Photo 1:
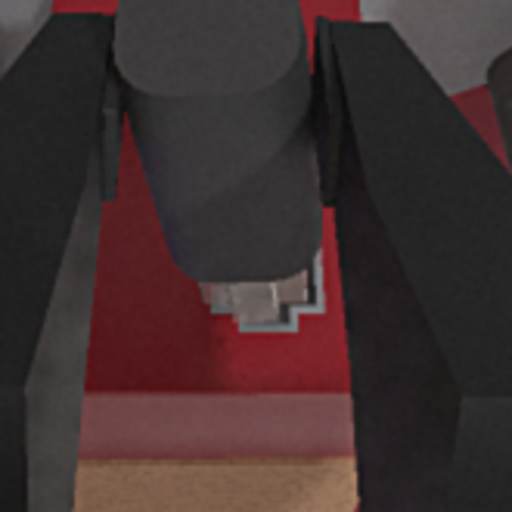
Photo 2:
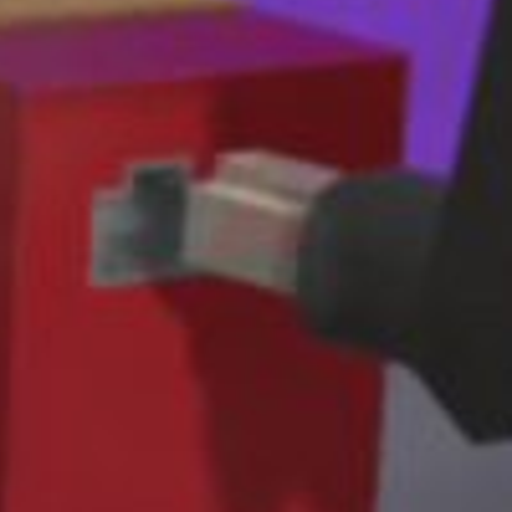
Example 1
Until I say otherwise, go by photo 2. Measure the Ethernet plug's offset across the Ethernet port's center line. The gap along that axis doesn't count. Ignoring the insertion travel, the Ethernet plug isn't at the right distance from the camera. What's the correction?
Bring it closer to the camera.

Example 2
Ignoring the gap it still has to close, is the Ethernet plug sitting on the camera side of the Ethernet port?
No

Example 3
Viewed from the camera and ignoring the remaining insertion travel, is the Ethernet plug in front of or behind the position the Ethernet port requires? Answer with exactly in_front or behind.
behind

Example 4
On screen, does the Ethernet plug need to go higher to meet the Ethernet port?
No

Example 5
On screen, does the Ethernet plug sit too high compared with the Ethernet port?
Yes

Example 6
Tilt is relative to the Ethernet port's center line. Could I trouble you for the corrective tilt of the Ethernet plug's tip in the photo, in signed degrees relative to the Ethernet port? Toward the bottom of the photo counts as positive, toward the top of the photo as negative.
-3°

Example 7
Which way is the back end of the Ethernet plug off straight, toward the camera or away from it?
Away from the camera, by 7°.
